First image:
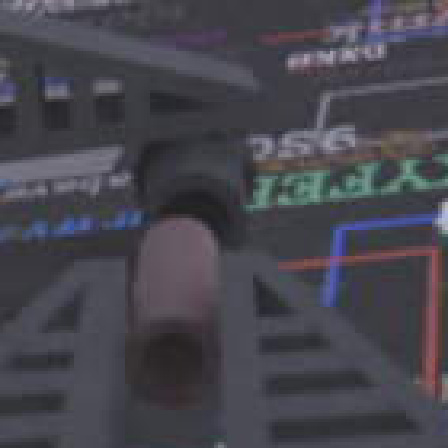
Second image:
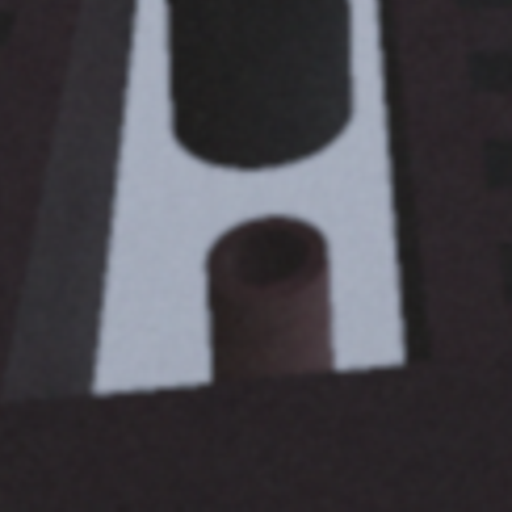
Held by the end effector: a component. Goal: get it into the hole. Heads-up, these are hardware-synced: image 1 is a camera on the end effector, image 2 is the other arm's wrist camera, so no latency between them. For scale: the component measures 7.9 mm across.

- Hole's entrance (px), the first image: (194, 225)
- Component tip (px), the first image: (178, 255)
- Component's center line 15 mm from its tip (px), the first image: (175, 312)
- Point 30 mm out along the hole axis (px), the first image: (193, 341)
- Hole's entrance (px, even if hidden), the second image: (262, 112)
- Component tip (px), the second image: (267, 256)
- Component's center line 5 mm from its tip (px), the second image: (271, 329)
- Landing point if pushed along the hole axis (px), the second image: (262, 127)
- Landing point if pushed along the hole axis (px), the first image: (180, 226)
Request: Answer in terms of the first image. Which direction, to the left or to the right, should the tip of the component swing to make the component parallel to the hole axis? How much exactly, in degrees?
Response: 0°
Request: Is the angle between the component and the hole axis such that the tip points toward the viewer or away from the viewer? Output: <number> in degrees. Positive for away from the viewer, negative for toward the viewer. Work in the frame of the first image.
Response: +1
